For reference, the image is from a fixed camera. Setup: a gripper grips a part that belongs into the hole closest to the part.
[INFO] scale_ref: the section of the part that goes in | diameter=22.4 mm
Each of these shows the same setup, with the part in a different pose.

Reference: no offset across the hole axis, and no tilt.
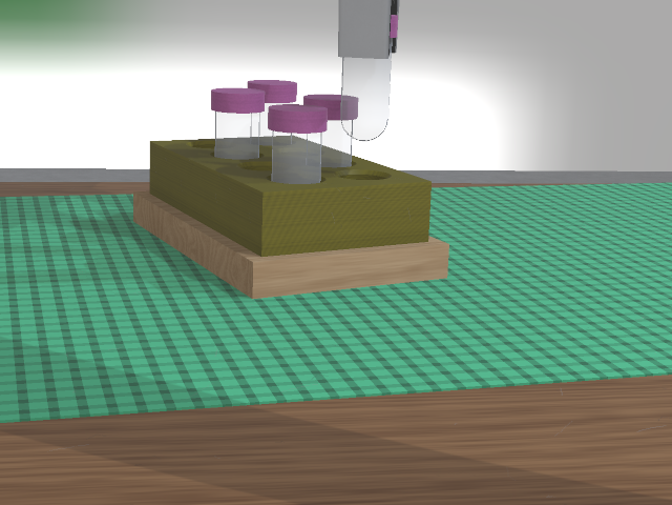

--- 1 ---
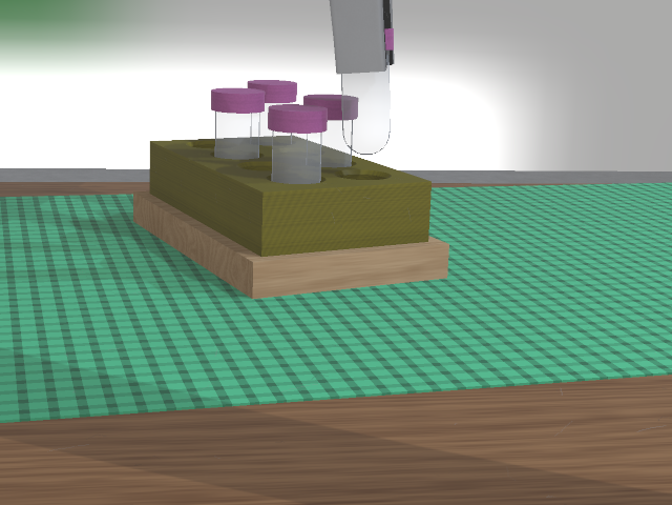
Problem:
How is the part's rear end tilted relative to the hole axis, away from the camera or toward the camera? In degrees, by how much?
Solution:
3° away
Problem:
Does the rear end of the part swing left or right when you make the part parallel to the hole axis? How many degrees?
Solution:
4° right

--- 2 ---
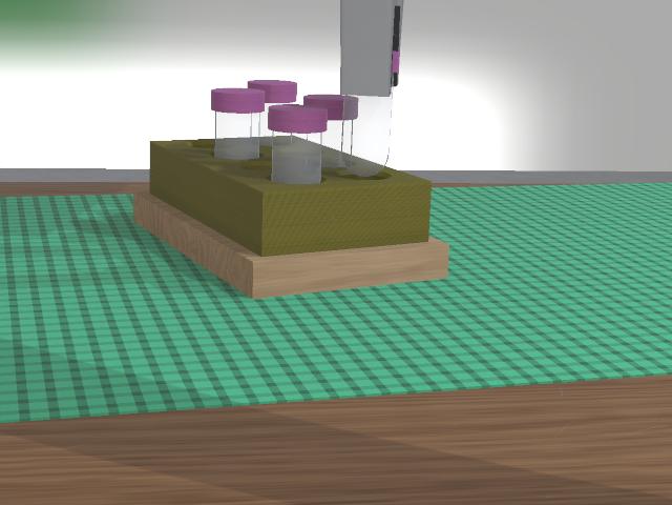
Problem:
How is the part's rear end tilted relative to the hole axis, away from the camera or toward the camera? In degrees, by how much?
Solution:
5° away
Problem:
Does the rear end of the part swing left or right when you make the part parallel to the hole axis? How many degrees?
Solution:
1° left

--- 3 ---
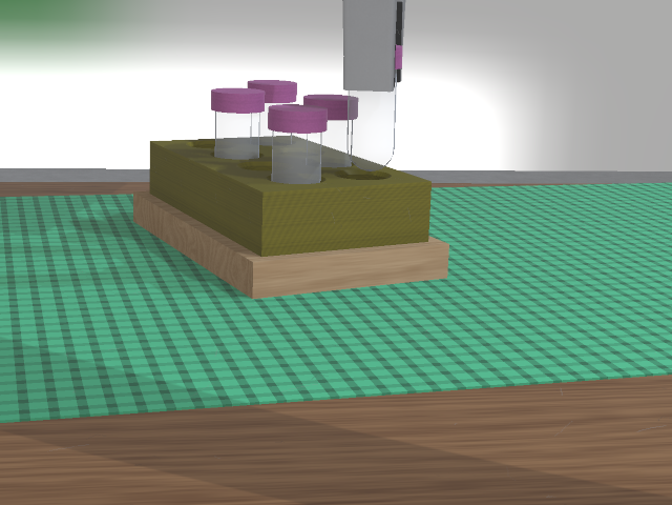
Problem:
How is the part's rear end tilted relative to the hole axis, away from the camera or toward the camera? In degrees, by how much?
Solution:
1° toward
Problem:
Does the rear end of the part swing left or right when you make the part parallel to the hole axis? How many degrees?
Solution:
1° right
